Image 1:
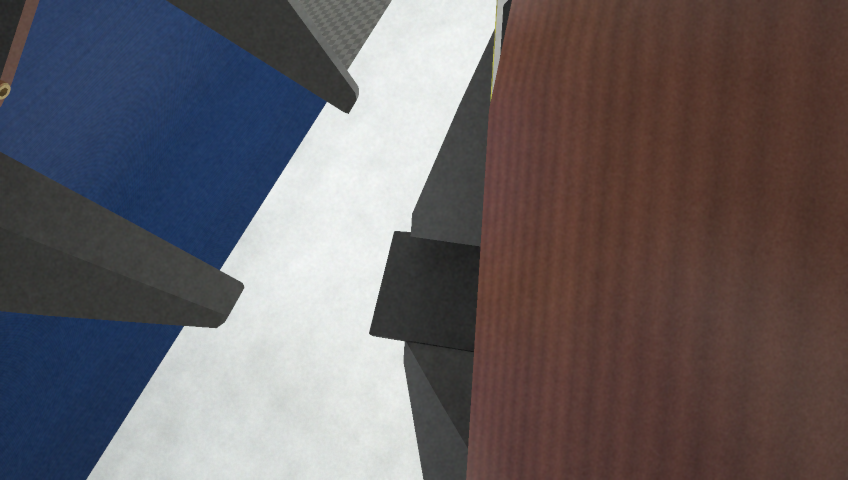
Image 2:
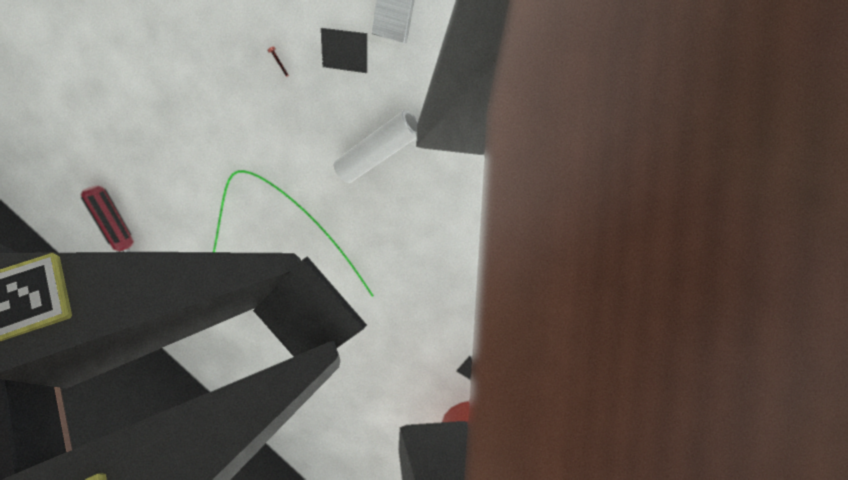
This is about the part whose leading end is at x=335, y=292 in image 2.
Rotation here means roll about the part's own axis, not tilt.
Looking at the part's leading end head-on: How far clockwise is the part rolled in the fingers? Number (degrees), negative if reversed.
-24

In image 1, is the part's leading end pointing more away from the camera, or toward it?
Away

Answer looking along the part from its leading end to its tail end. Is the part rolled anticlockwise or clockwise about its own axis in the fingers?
Anticlockwise

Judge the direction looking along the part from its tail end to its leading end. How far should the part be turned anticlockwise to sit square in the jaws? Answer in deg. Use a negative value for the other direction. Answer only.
+24

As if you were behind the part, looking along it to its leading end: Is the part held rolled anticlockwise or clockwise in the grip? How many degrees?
24° clockwise
